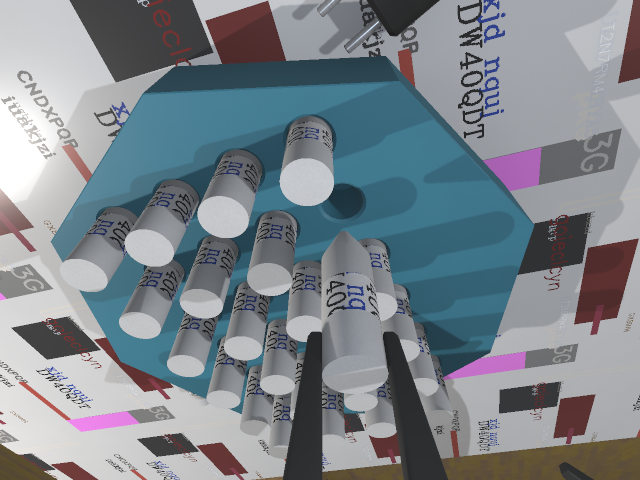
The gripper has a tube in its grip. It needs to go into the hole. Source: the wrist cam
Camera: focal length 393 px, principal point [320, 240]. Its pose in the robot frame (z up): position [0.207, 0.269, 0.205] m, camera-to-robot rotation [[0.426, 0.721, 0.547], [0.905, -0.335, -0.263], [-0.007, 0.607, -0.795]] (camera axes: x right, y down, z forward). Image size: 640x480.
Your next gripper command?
It's lined up and straight, so push it straight in.

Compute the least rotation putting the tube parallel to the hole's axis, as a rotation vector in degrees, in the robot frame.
[0, 0, 0]

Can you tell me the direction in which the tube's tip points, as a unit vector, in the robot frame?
[0.00, -0.01, -1.00]
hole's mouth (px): [342, 203]
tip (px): [343, 235]
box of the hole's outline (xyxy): [321, 185, 363, 220]
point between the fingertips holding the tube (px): [352, 335]
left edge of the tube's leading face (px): [338, 235]
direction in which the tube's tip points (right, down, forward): [0.00, -0.61, 0.79]
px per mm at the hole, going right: 2.1
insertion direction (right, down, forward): [0.01, -0.61, 0.79]
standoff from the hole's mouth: 2.6 cm
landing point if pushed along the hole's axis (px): [341, 203]
